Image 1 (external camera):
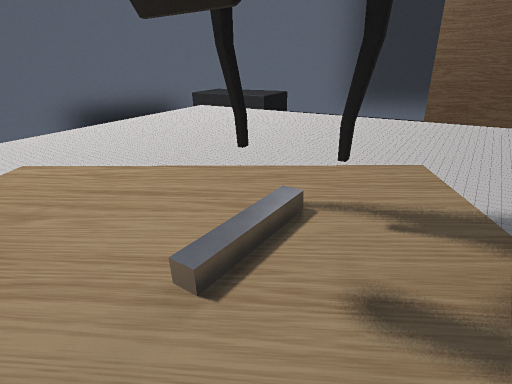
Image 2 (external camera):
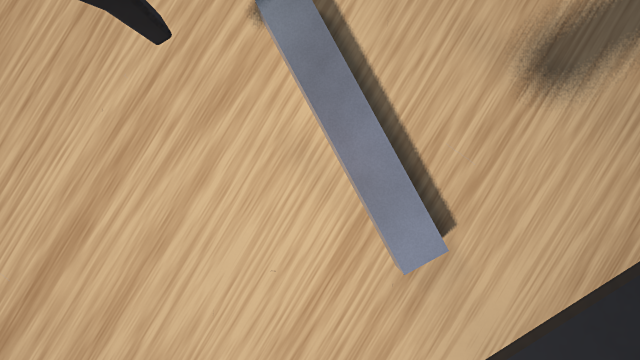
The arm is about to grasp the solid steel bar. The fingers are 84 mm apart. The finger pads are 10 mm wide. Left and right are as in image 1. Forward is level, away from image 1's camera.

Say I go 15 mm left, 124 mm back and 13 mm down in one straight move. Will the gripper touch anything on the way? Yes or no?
No
